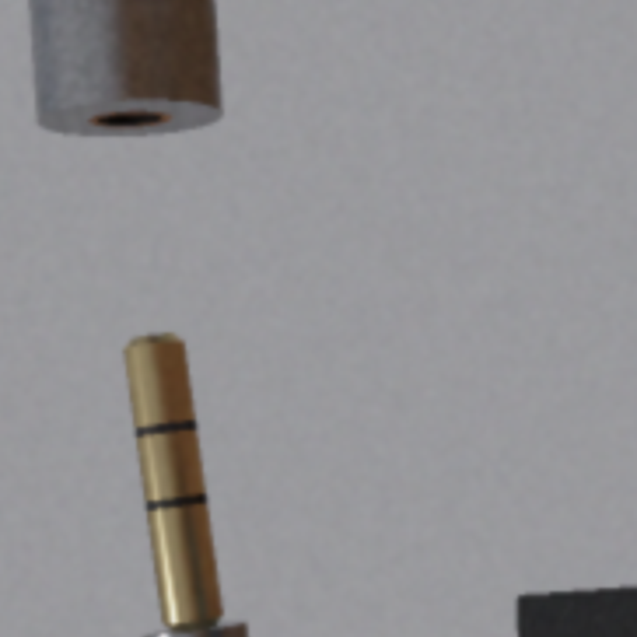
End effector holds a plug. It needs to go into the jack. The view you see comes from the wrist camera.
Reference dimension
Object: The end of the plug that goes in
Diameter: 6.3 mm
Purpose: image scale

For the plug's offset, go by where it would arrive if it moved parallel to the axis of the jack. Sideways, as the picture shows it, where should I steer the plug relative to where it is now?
Further left

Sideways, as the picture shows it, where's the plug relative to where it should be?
Too far right

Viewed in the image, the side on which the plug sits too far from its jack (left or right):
Right

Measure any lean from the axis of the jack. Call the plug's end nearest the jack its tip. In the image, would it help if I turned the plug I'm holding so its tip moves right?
Yes

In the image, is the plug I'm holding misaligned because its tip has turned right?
No
